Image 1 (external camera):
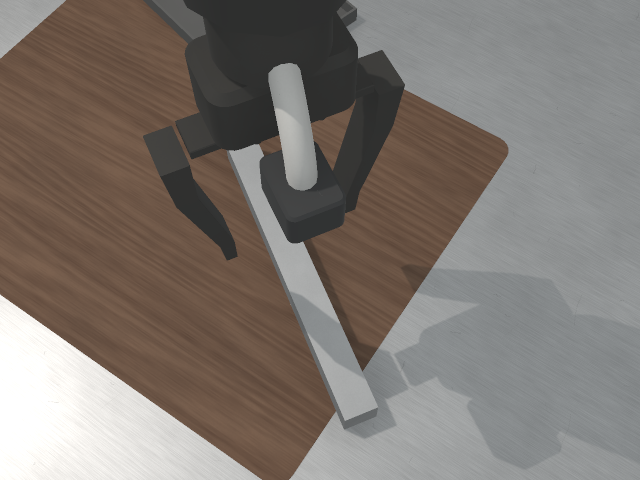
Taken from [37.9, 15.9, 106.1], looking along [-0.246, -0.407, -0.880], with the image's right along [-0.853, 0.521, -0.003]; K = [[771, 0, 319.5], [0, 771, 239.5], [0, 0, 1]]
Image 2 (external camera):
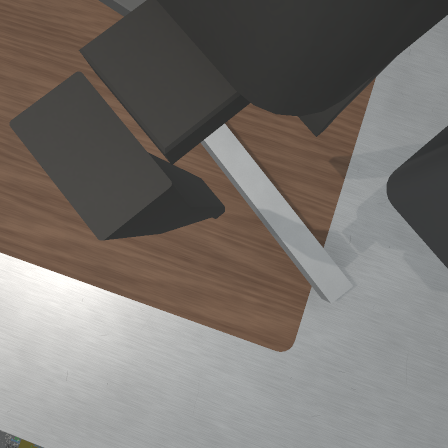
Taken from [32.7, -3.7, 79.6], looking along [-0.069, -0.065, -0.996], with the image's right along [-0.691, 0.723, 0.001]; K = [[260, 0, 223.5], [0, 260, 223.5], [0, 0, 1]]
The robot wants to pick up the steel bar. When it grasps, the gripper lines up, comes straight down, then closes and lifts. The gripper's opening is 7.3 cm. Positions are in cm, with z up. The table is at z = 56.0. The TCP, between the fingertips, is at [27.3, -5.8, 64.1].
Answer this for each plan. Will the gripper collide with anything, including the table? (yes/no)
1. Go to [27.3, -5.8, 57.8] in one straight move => no
